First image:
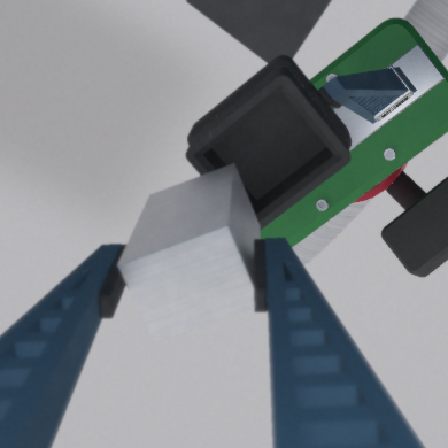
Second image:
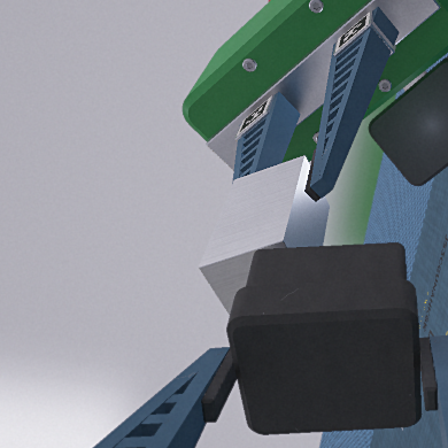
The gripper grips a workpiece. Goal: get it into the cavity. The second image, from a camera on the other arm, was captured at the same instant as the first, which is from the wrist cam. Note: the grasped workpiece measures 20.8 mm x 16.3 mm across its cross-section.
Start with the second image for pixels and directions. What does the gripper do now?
Tilt the workpiece's rear end 2° left, pivoting on its leading end. Twist it 18° counterclockwise, as seen from its rear end. Move the workpiece 17.1 mm right and 5.1 mm towards the camera. Then slide it straight in.
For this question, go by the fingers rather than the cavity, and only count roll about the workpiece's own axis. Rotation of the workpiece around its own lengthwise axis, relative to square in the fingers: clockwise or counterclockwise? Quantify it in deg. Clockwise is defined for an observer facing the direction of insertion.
counterclockwise, 19°
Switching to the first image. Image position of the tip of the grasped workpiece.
(205, 210)
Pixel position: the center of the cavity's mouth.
(268, 156)
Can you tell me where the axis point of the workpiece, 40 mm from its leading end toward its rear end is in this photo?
(191, 281)
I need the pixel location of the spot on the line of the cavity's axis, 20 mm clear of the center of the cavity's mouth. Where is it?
(266, 181)
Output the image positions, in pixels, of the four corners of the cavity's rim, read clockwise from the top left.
(202, 156), (281, 92), (334, 157), (255, 217)
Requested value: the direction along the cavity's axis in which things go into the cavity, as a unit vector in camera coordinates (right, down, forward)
[0.00, -0.30, 0.95]
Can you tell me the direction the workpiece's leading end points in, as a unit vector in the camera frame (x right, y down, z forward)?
[-0.04, -0.28, 0.96]
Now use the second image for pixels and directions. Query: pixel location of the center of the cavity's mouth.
(334, 298)
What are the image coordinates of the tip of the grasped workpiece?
(257, 282)
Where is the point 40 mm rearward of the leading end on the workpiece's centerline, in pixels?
(281, 195)
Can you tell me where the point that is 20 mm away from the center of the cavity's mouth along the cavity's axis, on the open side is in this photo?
(337, 248)
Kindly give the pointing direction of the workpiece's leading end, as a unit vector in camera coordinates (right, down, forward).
[0.00, 0.58, -0.82]
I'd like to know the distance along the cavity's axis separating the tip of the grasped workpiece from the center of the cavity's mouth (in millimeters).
8.8 mm
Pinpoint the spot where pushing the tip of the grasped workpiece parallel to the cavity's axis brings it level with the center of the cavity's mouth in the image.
(251, 306)
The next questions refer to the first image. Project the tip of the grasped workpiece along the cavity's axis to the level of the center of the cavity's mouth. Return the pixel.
(209, 198)
